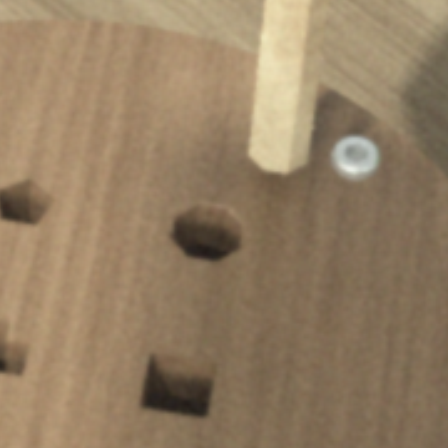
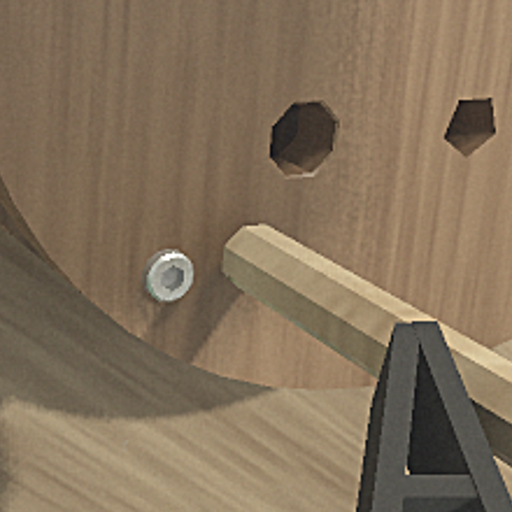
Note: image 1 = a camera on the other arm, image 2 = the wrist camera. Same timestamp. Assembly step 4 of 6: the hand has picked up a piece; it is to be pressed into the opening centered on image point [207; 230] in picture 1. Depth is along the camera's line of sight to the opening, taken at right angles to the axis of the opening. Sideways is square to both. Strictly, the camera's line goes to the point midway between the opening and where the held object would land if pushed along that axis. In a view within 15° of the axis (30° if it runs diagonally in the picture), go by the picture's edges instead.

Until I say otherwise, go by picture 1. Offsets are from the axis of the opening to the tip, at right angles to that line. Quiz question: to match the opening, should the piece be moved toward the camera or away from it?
Toward it

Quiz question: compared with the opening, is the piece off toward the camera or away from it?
Away from it

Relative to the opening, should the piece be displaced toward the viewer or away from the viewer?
Toward the viewer

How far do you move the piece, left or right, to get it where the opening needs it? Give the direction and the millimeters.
8 mm left
